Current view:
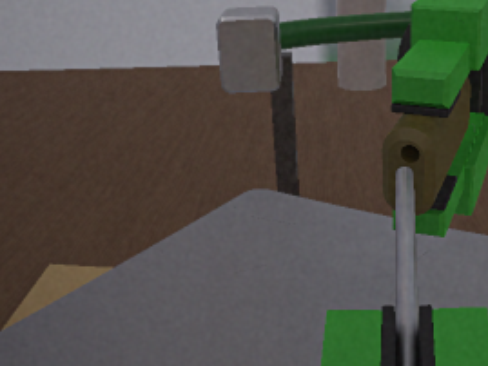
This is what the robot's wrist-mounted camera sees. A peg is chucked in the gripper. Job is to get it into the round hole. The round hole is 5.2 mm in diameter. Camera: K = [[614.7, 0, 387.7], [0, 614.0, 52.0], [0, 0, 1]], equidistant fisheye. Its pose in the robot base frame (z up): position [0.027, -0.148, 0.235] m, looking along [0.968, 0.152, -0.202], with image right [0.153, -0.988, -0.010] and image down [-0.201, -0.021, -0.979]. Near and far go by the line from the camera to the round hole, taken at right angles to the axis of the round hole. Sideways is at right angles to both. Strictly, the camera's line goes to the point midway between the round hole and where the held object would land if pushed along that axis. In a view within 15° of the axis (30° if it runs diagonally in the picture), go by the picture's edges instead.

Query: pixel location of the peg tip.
(404, 173)
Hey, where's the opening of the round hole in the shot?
(410, 154)
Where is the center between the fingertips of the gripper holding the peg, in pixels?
(407, 330)
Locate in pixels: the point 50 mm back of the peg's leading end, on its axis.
(407, 327)
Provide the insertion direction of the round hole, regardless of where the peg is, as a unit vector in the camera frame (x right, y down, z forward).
[0.29, -0.27, 0.92]
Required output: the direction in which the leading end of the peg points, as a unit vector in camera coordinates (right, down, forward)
[0.01, -0.44, 0.90]
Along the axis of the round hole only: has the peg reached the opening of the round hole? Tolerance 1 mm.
no
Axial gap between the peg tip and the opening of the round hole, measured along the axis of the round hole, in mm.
5 mm
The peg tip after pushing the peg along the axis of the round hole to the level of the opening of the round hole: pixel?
(409, 165)
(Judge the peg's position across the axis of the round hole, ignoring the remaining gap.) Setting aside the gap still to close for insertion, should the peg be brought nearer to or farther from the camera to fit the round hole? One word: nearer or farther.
nearer
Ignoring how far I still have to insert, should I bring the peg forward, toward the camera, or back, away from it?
I should bring it forward.
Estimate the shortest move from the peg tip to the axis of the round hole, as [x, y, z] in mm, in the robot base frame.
[-0.3, -0.2, 3.4]
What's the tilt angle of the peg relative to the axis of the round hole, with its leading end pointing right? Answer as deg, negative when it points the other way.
-19
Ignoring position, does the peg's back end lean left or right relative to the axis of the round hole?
right
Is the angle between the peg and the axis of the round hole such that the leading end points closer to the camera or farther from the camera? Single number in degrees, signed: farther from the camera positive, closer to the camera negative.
-1
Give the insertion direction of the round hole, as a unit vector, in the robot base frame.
[0.99, -0.14, 0.08]
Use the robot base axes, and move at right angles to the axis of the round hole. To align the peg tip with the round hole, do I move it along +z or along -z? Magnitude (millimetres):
+z, 3 mm
